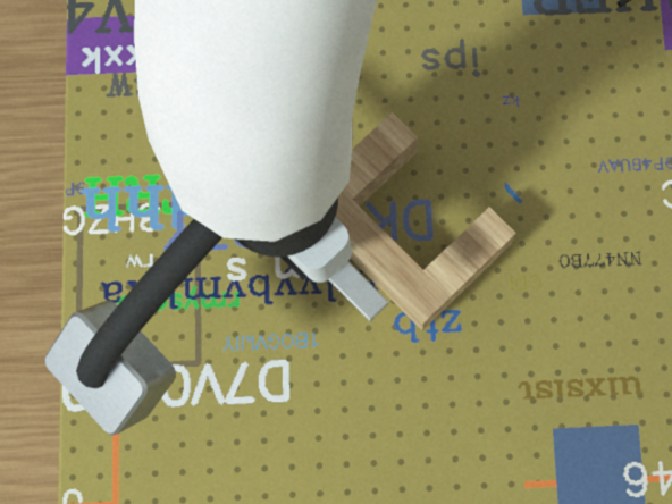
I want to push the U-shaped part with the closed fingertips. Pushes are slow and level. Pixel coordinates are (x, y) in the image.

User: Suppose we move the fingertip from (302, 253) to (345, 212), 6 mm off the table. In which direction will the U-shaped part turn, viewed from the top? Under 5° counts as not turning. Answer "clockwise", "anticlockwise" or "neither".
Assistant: clockwise
